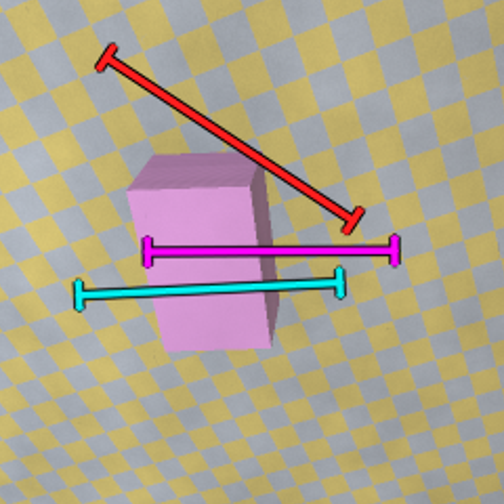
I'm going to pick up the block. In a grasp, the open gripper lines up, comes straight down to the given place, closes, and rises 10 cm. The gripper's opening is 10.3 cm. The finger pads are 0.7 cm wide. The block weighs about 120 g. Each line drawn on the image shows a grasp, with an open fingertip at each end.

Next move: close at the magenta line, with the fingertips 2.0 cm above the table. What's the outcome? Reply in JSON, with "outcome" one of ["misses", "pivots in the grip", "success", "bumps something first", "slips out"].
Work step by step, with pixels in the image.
Open fingertips: [147, 251] and [394, 250]
Way in: clear.
The fingers overlap it by 2.4 cm from their tips.
Width at the pads: 4.4 cm
Once gripped, the pads press on it head-on.
Weight: about 120 g
Center of mass: [212, 252], 0.1 cm horizontally from the middle of where it's gripped
The pads can hold that.
Answer: {"outcome": "success"}
